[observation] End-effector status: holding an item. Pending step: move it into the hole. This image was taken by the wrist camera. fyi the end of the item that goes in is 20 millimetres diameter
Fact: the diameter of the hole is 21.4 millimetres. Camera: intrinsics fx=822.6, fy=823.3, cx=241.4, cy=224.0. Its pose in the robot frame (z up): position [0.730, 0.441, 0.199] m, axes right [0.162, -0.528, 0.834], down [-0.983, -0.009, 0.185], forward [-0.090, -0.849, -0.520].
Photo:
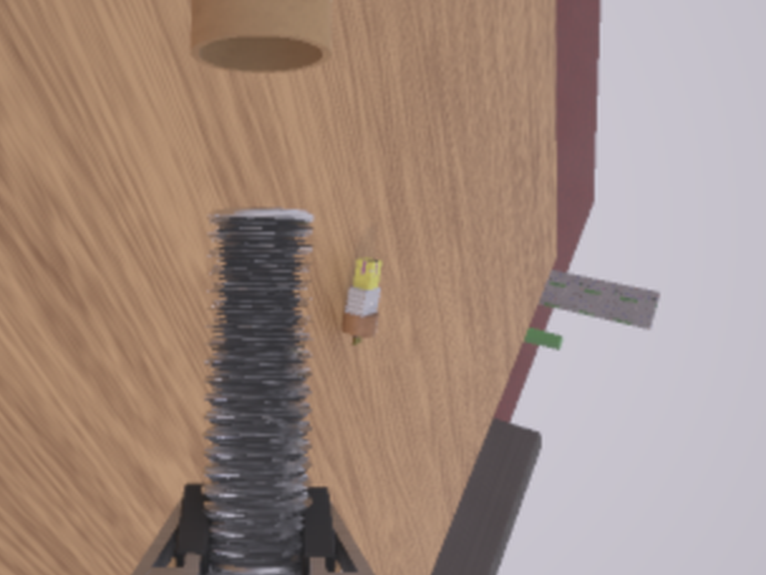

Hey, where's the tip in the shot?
[261, 212]
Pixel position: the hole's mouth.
[260, 55]
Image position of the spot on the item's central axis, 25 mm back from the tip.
[258, 351]
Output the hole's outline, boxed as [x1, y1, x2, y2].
[198, 36, 322, 71]
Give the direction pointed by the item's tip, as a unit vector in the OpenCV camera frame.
[0.02, -1.00, 0.08]
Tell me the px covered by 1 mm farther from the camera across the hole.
1.7
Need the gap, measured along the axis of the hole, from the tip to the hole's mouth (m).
0.026
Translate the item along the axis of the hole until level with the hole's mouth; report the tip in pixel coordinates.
[263, 71]
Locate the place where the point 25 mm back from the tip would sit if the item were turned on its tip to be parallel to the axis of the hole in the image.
[258, 351]
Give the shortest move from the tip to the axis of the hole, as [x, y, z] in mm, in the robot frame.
[1.7, 9.5, 4.7]
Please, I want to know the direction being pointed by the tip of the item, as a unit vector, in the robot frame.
[0.98, -0.07, -0.21]
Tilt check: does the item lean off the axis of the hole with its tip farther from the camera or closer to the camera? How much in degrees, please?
0 degrees
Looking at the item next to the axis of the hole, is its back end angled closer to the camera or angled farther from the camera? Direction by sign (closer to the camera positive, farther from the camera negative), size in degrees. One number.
0
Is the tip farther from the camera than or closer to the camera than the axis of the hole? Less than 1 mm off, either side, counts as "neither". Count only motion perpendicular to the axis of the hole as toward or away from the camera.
Farther
